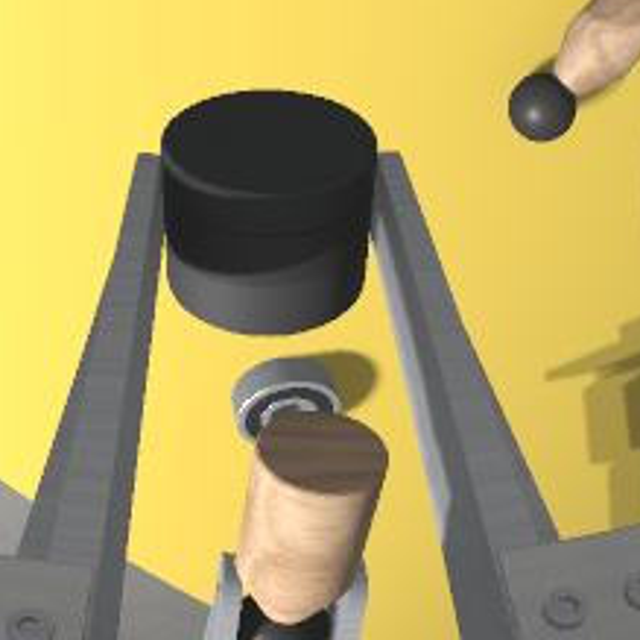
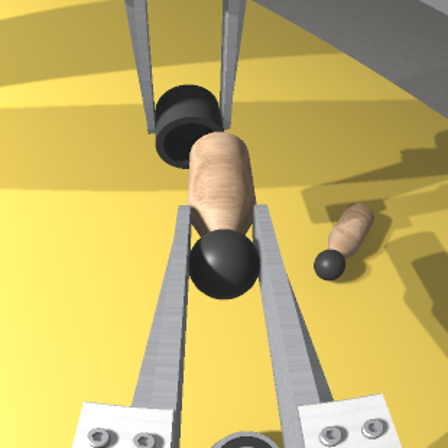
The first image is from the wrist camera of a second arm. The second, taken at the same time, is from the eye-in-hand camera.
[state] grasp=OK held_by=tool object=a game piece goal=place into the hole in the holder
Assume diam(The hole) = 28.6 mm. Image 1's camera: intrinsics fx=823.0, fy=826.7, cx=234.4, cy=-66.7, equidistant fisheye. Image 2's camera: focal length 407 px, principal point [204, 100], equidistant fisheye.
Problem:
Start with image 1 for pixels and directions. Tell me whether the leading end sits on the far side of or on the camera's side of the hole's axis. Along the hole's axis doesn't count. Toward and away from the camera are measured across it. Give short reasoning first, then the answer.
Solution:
Image 1: leading end at [322, 449], hole at [266, 270]
Image 2: leading end at [219, 156], hole at [190, 144]
Let g be the gap along the axis, d the offset away from image 1's camera, and s the offset to the right in image 1
s ≈ 12.5 mm
In image 1 it looks 35.3 mm out along the axis: 0.78 g - 0.62 d + 0.03 s = 35.3
In image 2 it looks 6.5 mm out along the axis: 0.67 g + 0.74 d - 0.03 s = 6.5
Solving: g = 30.3 mm, d = -18.2 mm
Final answer: Camera's side
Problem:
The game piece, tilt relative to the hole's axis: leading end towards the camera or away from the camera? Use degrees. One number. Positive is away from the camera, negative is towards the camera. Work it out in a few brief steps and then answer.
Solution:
Leading end at [322, 449]
50 mm back along its center line: [286, 602]
If it were straight, that would be at [307, 576]
The difference has a component of 29.4 px towards the camera
At about 3.55 px/mm, that's 29.4 / 3.55 = 8.3 mm
Its rear end leans asin(8.3 / 50) = 10° that way, so its leading end points away from the camera
Final answer: +10
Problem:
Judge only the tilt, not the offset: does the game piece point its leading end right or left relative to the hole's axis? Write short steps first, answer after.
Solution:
Leading end at [322, 449]
50 mm back along its center line: [286, 602]
If it were straight, that would be at [307, 576]
The difference has a component of 19.4 px left
At about 4.49 px/mm, that's 19.4 / 4.49 = 4.3 mm
Its rear end leans asin(4.3 / 50) = 5° that way, so its leading end points right
Final answer: Right
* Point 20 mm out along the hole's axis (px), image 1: [264, 346]
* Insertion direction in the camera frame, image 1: [0.00, -0.96, -0.27]
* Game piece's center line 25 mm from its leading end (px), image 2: [221, 193]
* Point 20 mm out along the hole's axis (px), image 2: [193, 172]
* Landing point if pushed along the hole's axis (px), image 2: [211, 113]
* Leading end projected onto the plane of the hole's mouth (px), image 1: [333, 339]
